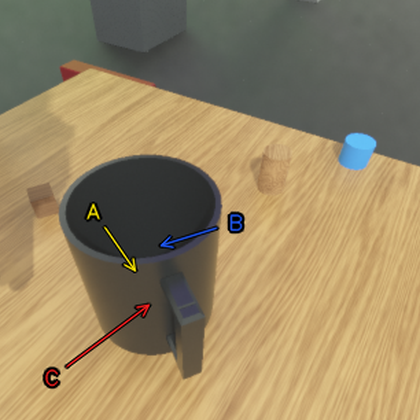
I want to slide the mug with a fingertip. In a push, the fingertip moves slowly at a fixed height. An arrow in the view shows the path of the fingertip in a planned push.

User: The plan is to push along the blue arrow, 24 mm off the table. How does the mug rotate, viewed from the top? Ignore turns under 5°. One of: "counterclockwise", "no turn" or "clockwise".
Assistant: counterclockwise

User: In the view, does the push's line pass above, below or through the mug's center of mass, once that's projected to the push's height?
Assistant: Above it

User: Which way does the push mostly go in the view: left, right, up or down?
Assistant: left

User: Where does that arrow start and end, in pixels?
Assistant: From (216, 228) to (161, 245)
